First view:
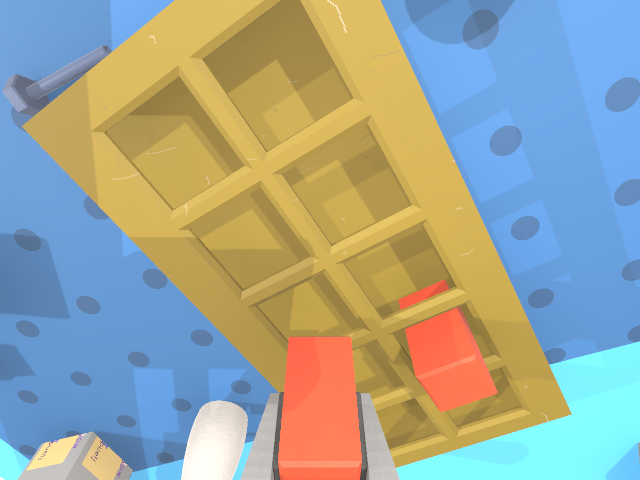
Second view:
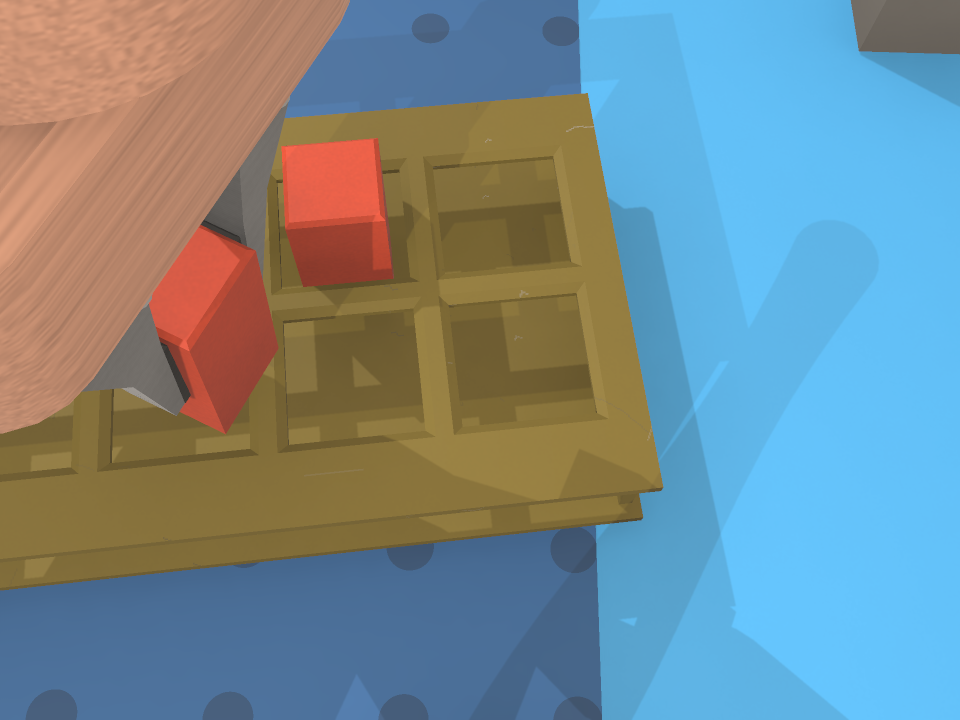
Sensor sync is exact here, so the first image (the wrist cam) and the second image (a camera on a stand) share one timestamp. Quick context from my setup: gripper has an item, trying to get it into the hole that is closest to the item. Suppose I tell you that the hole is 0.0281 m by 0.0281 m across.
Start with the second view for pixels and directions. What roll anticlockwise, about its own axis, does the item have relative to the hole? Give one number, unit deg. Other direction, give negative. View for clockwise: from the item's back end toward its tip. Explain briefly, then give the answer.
Across its tip, its midline runs from [183, 409] to [232, 333]
Matched to the hole, that would run from [208, 413] to [207, 328]
So it's rolled about 32° clockwise
So: -32
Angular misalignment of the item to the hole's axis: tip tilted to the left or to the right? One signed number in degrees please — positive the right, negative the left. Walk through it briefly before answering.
Tip at [208, 370]
30 mm back along its center line: [180, 303]
If it were straight, that would be at [167, 303]
The difference has a component of 12.3 px to the right
At about 5.88 px/mm, that's 12.3 / 5.88 = 2.1 mm
Its back end leans asin(2.1 / 30) = 4° that way, so its tip points to the left
So: -4
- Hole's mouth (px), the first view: [310, 320]
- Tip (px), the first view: [320, 355]
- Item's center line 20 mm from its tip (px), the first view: [320, 408]
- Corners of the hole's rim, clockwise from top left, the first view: [254, 308], [323, 275], [364, 330], [298, 358]
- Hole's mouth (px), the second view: [178, 389]
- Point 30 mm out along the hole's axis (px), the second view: [135, 328]
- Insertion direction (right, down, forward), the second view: [-0.02, 0.39, 0.92]
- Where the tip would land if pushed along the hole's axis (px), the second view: [218, 388]
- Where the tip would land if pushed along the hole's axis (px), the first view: [320, 335]
